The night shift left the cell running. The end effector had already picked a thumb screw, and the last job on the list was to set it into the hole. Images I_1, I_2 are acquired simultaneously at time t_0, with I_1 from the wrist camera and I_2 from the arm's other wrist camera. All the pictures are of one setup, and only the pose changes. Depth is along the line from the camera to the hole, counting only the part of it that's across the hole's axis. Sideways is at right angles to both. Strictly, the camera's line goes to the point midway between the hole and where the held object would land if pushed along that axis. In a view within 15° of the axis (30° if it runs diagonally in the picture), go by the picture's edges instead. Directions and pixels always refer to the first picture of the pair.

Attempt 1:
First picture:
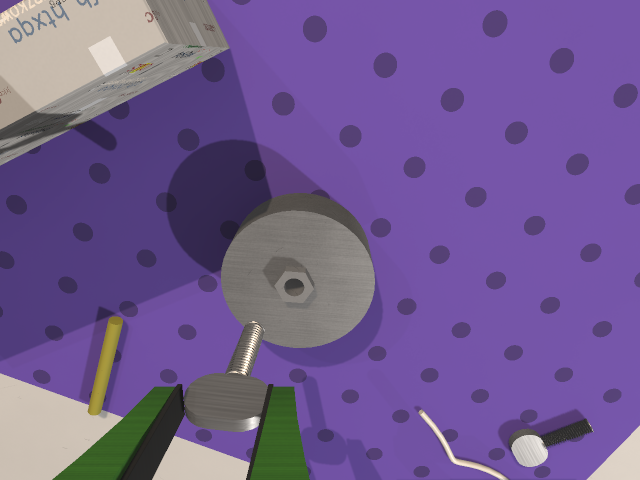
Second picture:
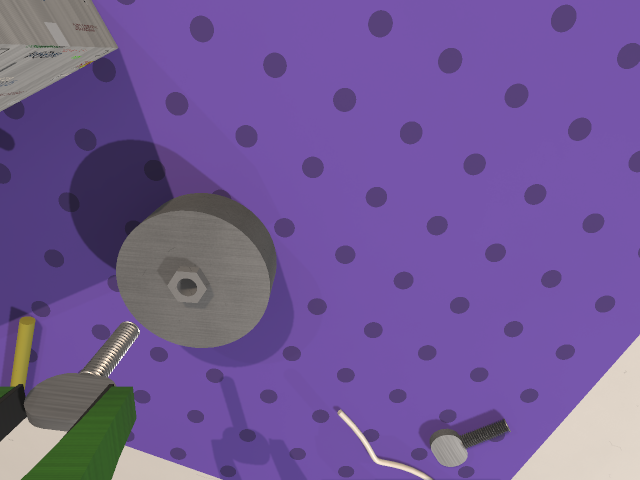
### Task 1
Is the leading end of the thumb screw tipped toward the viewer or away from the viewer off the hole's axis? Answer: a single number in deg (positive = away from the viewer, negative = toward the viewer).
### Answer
-3.0
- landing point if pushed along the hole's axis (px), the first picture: (265, 290)
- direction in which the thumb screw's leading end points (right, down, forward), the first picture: [0.09, -0.41, 0.91]

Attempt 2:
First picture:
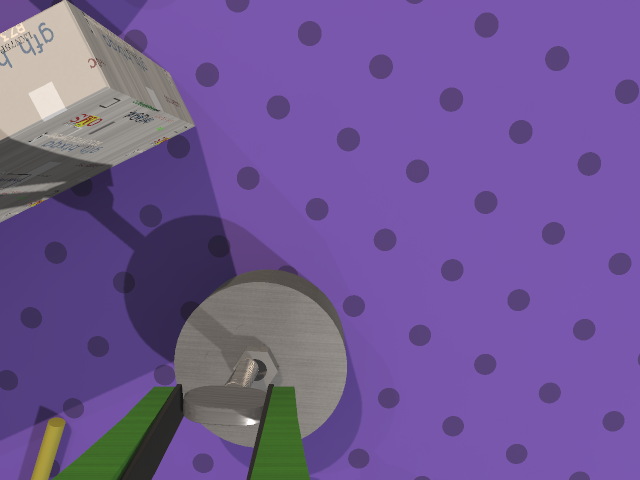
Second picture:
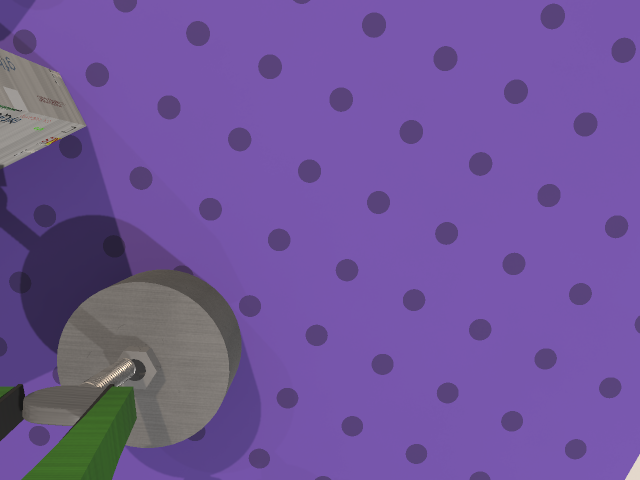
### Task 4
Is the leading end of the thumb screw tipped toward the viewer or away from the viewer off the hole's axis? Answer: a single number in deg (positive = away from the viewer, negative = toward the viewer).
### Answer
5.8
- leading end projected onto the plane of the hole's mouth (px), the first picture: (249, 365)
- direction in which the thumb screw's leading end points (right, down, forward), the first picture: [0.01, -0.01, 1.00]

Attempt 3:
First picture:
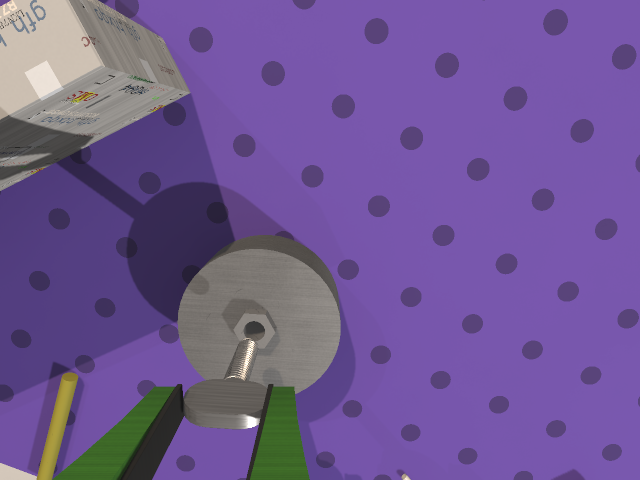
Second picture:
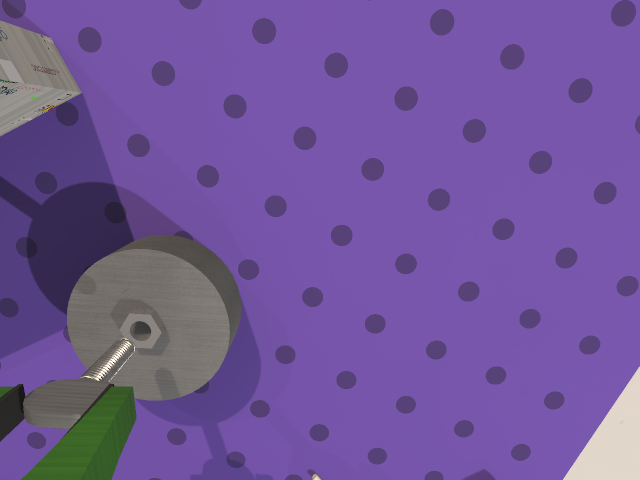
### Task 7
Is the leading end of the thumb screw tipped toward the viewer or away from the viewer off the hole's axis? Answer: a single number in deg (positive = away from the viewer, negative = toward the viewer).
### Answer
0.0
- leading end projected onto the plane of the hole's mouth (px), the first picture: (254, 331)
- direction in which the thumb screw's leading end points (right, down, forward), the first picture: [0.02, -0.23, 0.97]

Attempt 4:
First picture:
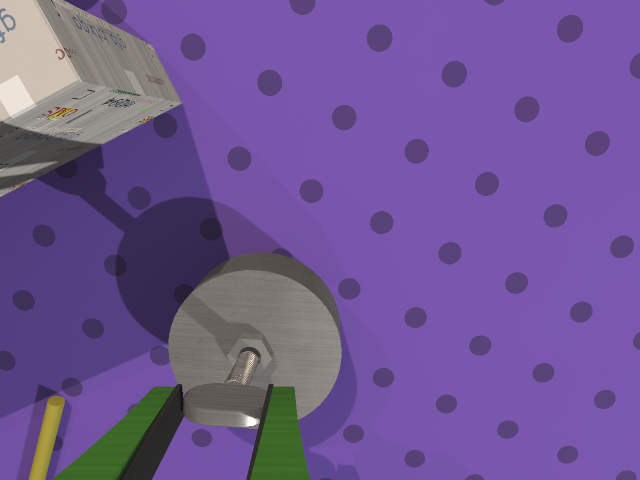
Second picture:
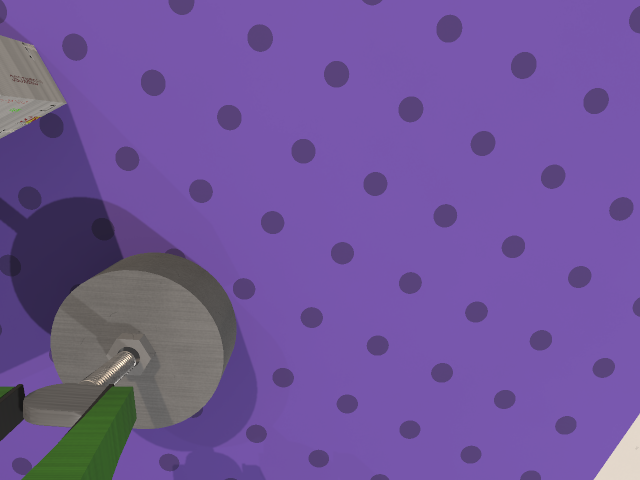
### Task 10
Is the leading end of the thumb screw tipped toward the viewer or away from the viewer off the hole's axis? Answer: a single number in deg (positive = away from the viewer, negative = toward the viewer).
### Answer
7.7
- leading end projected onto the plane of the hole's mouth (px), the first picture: (249, 357)
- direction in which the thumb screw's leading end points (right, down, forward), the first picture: [0.02, -0.09, 1.00]
